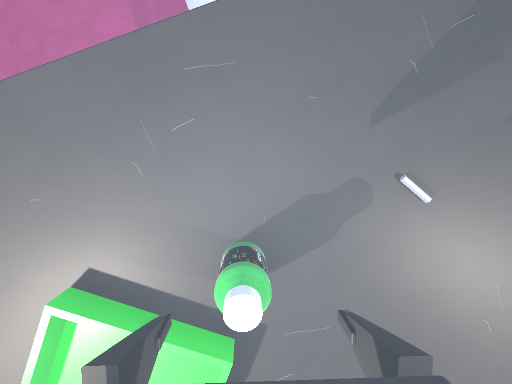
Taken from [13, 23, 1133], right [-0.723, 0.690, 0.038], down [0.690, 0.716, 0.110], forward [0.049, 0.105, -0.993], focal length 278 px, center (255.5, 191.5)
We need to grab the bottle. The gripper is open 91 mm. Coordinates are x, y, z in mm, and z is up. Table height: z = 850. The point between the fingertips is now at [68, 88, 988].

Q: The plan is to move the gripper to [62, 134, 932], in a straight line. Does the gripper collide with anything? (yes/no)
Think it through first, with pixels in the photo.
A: Path of the gripper's tip: [255, 316] to [299, 311]
Height above the table: 138 mm to 82 mm
After 53 mm, a finger hits the bottle at [223, 310].
Answer: yes
